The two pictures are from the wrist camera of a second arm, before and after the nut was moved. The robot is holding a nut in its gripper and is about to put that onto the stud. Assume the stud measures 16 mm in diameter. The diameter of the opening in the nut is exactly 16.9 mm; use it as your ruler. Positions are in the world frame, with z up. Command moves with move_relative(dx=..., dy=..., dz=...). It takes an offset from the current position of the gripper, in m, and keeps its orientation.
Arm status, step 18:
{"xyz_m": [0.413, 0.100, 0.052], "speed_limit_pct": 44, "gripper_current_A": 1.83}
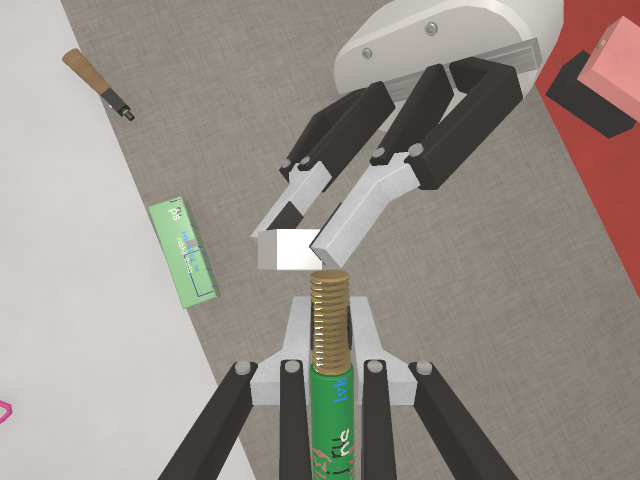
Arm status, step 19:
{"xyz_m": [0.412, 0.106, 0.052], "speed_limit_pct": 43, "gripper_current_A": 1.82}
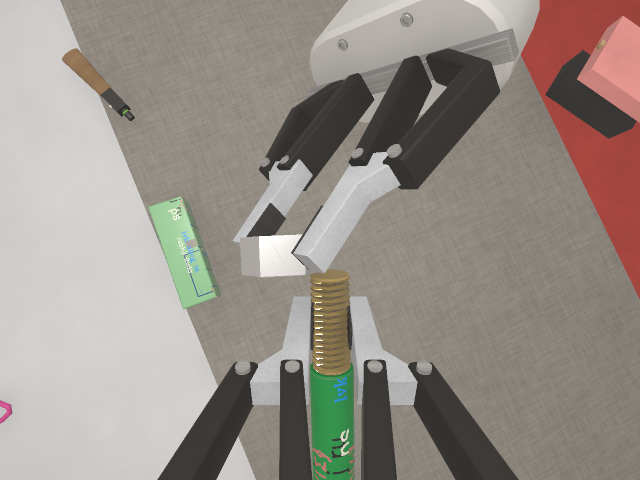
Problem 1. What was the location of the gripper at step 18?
[0.413, 0.100, 0.052]

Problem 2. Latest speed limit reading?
43%
